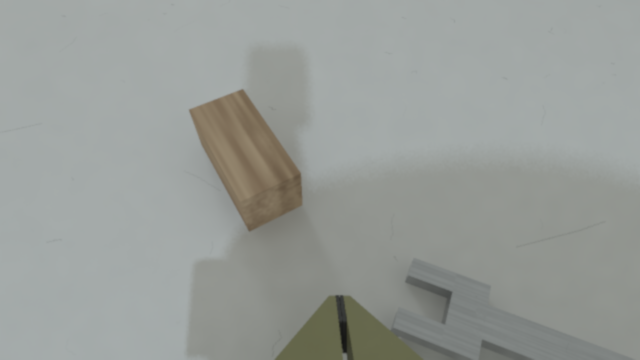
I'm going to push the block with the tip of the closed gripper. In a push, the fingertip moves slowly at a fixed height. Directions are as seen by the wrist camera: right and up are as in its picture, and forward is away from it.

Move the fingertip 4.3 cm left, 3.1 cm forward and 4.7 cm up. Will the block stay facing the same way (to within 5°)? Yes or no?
No

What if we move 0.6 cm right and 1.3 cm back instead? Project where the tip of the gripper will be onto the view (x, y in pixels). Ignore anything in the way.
[357, 320]
